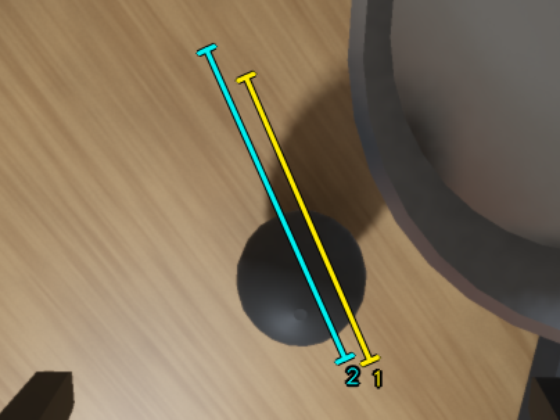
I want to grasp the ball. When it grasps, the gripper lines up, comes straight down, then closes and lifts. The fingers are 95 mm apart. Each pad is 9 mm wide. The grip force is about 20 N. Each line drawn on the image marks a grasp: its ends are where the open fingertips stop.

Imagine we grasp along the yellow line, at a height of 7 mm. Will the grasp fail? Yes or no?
No
